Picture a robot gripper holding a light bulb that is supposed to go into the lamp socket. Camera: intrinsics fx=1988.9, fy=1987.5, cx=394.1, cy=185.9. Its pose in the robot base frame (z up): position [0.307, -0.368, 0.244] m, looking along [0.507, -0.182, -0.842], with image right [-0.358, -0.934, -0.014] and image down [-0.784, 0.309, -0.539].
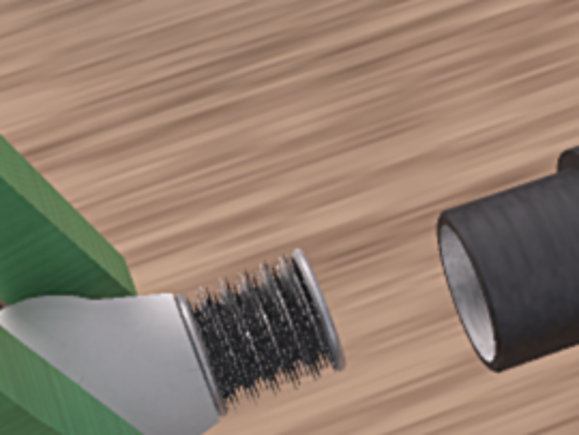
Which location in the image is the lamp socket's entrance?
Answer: (466, 293)
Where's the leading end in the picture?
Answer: (323, 308)
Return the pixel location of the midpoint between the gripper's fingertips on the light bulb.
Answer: (139, 413)
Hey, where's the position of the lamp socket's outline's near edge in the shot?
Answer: (480, 288)
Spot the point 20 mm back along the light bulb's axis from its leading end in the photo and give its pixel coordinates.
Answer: (140, 378)
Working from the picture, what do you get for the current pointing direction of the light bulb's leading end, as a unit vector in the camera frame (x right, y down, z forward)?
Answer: [0.93, -0.35, 0.12]
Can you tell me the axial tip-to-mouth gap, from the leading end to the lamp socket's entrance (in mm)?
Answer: 14.9 mm
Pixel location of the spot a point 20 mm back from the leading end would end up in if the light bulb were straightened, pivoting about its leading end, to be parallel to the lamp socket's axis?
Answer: (138, 371)
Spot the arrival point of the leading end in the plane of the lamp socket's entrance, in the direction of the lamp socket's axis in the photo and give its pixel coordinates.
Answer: (458, 262)
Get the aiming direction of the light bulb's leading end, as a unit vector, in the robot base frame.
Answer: [0.00, -1.00, 0.07]
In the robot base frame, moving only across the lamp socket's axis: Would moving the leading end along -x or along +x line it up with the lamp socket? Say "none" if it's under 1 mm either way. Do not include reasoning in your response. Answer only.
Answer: -x
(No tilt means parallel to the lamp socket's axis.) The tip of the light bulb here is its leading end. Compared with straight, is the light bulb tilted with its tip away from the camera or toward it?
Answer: It's tilted with its tip toward the camera.
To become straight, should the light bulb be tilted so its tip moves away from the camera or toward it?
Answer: It should be tilted so its tip moves away from the camera.
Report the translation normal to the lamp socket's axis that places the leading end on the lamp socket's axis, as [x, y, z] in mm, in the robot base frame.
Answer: [-2.5, 0.0, -2.3]
